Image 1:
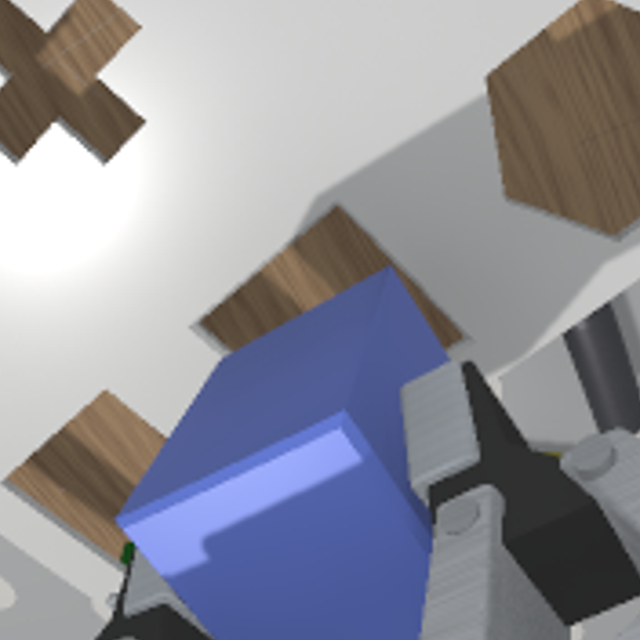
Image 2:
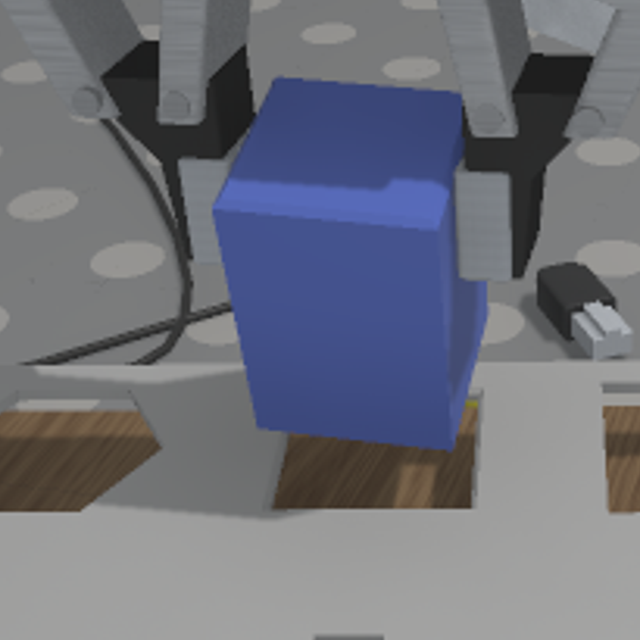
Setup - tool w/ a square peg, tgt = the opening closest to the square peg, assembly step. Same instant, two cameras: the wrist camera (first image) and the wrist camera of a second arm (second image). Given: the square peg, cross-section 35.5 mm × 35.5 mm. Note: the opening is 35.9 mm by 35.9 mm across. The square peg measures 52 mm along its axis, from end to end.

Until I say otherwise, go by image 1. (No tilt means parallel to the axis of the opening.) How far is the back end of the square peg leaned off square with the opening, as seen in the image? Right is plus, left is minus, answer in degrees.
-8°
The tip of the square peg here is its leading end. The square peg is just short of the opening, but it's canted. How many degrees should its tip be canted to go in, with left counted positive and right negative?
+8°
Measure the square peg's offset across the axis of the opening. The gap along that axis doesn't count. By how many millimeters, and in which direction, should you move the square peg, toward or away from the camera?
5.3 mm toward the camera
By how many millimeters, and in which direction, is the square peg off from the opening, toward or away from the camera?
5.3 mm away from the camera
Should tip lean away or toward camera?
toward
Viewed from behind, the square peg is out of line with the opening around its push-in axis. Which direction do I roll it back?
Counterclockwise
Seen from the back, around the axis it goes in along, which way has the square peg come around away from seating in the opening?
Clockwise
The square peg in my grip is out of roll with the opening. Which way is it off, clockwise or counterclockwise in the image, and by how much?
Clockwise, by 9°.
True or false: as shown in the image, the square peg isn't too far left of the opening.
True
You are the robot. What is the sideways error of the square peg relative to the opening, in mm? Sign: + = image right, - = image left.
+5.1 mm
